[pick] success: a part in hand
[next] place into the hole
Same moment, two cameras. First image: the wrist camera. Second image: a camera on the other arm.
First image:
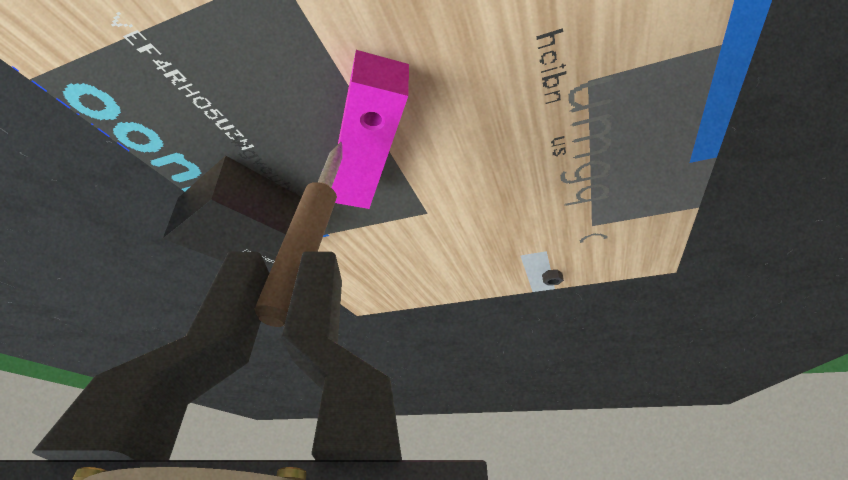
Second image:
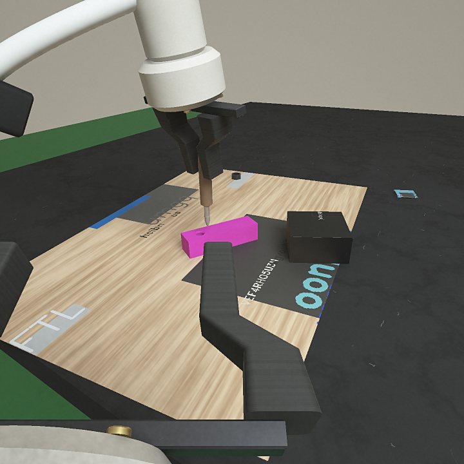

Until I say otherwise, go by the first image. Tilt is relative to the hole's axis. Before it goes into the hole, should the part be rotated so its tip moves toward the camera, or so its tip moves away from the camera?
It should be rotated so its tip moves toward the camera.

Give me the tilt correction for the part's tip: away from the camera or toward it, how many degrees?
Toward the camera, 4°

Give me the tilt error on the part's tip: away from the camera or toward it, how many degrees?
Away from the camera, 4°

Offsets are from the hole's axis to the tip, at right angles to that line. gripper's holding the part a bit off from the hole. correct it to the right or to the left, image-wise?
to the right

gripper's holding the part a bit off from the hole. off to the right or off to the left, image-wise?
to the left

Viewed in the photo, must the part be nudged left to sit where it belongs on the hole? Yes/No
No

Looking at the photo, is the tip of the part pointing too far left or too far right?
It's pointing too far right.

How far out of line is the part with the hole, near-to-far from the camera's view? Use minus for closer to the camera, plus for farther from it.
+3.3 mm

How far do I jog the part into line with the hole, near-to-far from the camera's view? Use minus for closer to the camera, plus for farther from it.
-3.3 mm

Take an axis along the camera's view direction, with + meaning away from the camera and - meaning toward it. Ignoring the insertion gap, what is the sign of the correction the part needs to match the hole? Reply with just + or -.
-
